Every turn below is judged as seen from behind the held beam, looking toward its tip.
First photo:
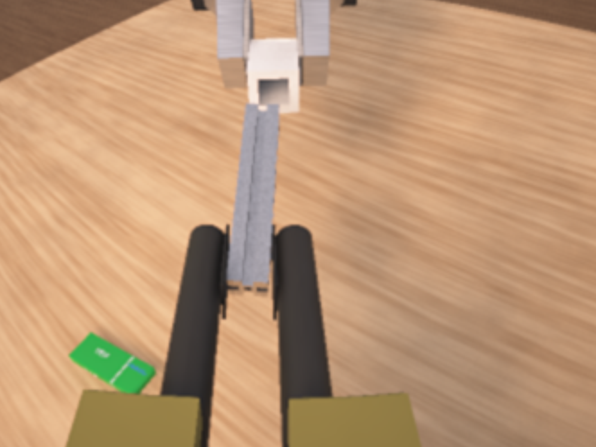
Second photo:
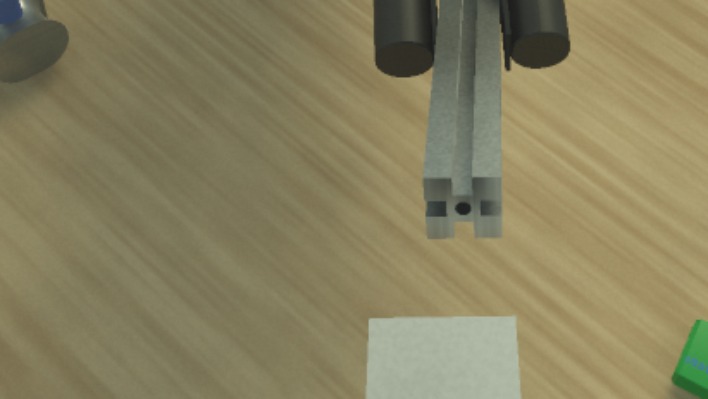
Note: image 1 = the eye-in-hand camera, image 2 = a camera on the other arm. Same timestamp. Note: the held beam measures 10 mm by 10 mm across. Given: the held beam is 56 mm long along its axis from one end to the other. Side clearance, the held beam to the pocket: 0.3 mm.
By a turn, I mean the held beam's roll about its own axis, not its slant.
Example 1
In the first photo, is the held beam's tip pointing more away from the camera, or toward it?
Away
